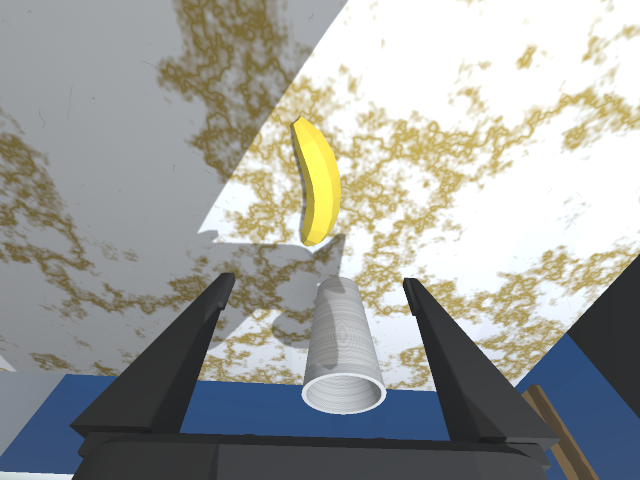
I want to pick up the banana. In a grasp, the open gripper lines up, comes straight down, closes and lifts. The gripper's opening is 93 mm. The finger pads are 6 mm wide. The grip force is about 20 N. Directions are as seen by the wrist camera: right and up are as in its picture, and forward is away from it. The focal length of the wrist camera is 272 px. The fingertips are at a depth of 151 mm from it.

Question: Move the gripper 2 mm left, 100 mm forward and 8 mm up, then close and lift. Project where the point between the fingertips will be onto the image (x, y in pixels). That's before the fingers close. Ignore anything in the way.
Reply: (317, 254)

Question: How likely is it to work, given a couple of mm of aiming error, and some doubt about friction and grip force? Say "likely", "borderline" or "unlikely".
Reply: unlikely

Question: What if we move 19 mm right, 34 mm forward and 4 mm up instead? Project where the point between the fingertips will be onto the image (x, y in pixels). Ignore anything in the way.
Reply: (346, 264)

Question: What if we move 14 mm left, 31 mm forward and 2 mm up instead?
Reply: (299, 268)
